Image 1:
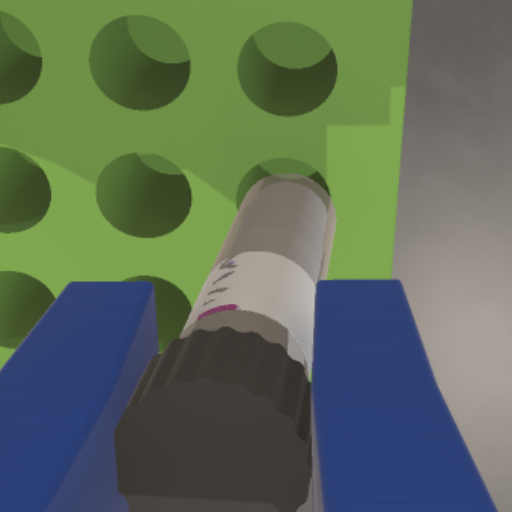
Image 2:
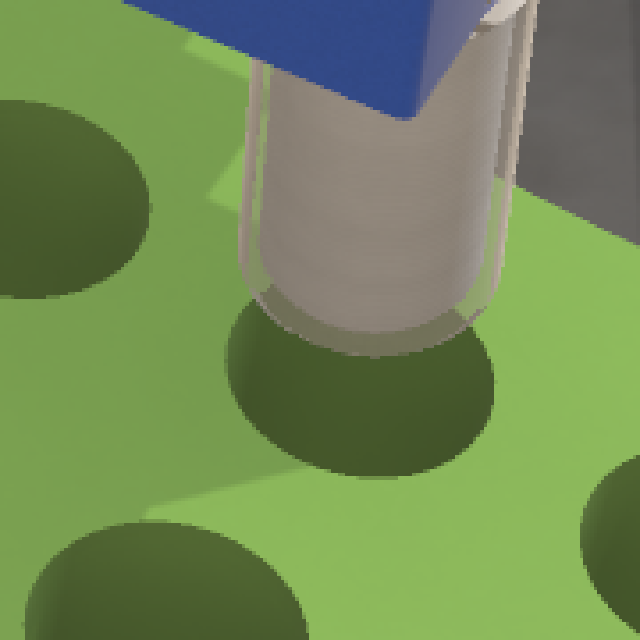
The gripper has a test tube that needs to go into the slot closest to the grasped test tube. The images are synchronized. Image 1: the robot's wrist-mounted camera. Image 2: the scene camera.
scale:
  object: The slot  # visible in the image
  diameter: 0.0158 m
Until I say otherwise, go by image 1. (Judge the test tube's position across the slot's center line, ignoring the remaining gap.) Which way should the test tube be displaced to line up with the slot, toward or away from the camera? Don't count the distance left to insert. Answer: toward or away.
away

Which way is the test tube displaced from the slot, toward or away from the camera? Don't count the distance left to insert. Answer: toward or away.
toward

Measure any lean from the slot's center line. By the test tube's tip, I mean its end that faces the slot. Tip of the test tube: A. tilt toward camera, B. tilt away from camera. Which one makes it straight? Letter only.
A

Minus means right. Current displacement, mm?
-1 mm

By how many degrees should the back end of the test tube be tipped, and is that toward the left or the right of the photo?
5°, toward the right.

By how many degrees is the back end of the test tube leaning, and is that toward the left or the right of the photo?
5°, toward the left.
